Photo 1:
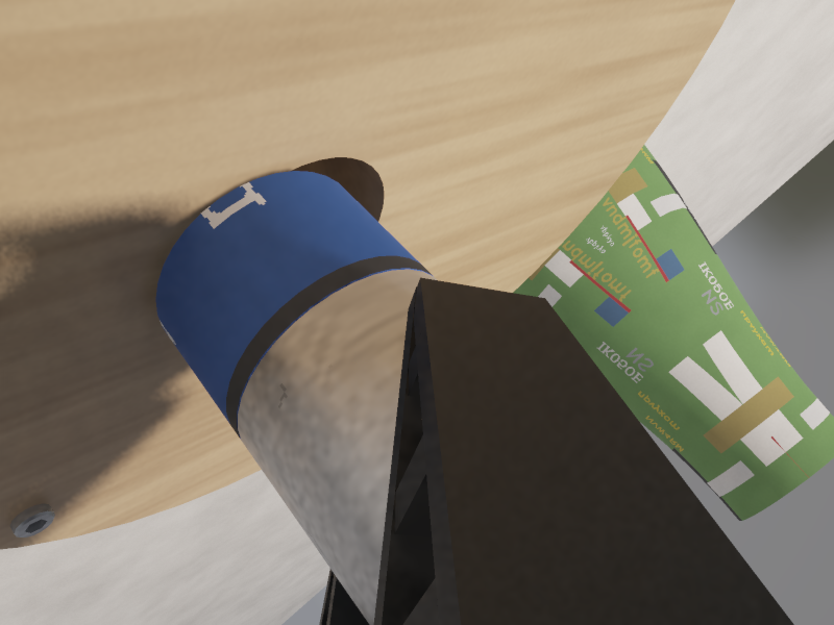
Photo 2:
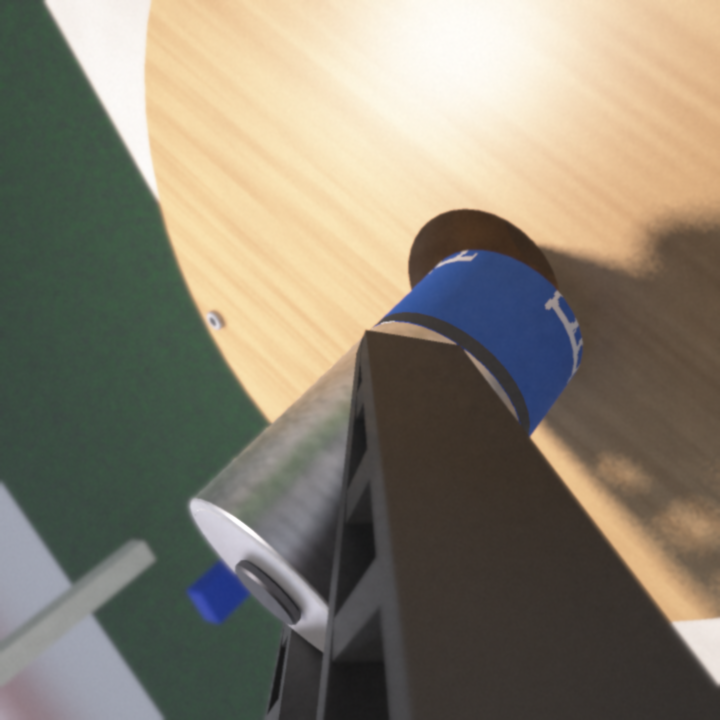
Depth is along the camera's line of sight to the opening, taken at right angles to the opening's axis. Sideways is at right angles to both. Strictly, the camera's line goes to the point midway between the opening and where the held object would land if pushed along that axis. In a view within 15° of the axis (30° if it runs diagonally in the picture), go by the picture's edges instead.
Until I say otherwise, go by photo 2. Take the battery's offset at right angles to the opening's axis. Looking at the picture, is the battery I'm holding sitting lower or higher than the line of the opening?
lower
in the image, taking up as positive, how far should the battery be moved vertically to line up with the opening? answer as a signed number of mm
+6 mm
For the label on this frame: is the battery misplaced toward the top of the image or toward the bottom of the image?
Bottom
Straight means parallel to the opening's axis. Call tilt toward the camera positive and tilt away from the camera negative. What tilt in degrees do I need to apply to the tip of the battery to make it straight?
-7°
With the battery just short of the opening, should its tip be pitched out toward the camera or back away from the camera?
Back away from the camera
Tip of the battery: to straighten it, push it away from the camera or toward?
Away
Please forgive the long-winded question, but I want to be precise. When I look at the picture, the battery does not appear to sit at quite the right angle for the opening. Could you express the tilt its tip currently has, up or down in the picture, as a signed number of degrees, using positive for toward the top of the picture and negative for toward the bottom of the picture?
+4°
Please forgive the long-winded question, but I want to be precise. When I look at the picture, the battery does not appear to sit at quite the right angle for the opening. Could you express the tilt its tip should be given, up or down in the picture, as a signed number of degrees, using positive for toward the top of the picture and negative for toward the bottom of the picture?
-4°
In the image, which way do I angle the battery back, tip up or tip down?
Tip down
